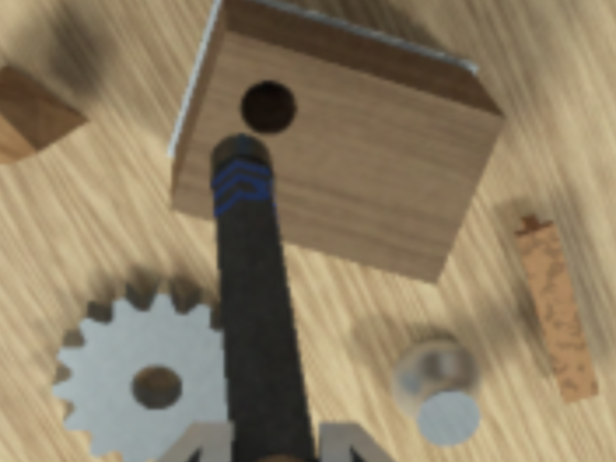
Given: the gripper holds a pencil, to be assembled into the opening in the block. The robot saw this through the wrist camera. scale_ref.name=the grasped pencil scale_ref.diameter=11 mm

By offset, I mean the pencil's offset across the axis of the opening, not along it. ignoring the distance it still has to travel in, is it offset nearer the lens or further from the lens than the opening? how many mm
nearer the lens, 1.6 mm

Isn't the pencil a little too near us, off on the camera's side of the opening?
Yes

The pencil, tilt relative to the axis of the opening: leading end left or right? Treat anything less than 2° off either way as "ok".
ok

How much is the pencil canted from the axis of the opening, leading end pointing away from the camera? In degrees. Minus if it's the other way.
-5

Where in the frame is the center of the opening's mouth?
(268, 108)

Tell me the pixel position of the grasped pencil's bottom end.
(240, 160)

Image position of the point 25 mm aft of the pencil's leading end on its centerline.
(247, 224)

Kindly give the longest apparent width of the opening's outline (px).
57

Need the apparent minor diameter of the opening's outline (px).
54

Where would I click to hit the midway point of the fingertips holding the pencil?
(275, 457)

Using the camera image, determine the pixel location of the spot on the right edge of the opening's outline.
(296, 105)

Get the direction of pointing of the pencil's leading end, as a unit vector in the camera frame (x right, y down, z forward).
[-0.07, -0.48, 0.88]

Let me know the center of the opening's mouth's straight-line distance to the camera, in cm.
25.3 cm

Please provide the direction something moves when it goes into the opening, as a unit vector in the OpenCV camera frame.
[-0.05, -0.41, 0.91]

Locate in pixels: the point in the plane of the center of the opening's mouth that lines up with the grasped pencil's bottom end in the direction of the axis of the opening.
(235, 104)
